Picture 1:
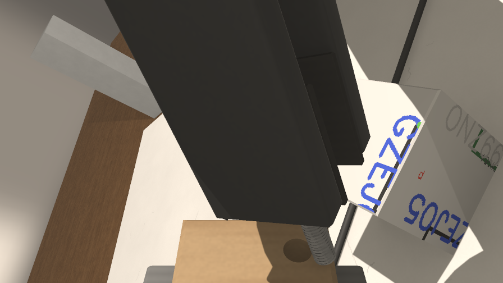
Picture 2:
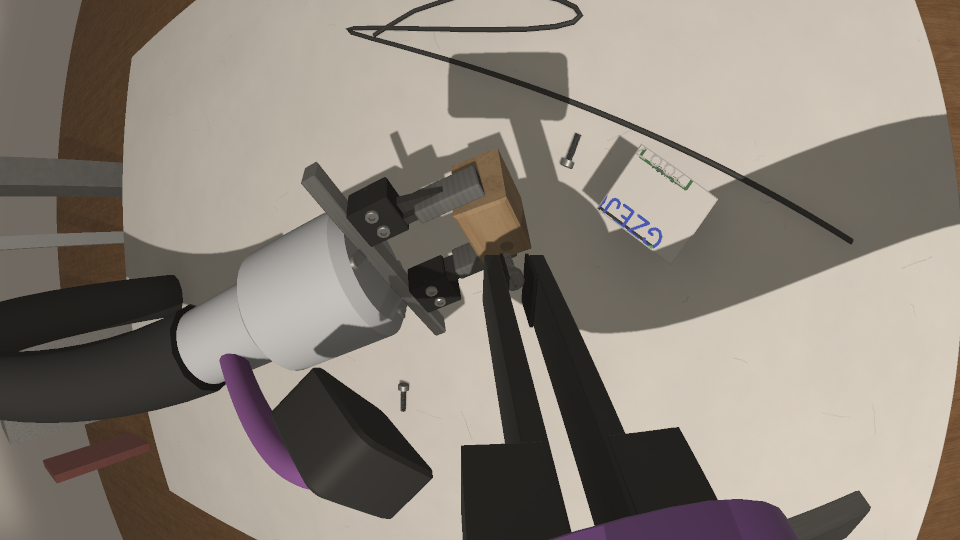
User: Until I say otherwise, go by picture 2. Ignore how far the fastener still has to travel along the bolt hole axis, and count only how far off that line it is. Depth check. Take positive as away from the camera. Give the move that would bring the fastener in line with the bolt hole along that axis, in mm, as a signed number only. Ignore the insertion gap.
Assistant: -5.0
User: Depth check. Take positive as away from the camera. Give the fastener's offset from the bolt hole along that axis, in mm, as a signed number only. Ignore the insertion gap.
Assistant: +5.0
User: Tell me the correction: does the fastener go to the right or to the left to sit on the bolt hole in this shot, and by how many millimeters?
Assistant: To the right, 0.8 millimeters
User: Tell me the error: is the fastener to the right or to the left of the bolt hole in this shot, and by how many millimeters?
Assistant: To the left, 0.8 millimeters
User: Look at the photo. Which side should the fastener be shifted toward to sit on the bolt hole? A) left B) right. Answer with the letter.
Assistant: B
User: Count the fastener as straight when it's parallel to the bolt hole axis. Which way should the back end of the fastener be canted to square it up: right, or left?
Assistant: It should be canted left.
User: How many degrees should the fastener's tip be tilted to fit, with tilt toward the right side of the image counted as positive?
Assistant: 4°
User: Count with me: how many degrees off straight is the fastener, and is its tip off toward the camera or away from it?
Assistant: 22 degrees, away from the camera.
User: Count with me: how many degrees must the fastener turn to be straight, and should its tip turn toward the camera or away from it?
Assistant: 22 degrees, toward the camera.
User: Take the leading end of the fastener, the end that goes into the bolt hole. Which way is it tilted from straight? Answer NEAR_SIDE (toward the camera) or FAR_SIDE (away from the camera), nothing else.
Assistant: FAR_SIDE
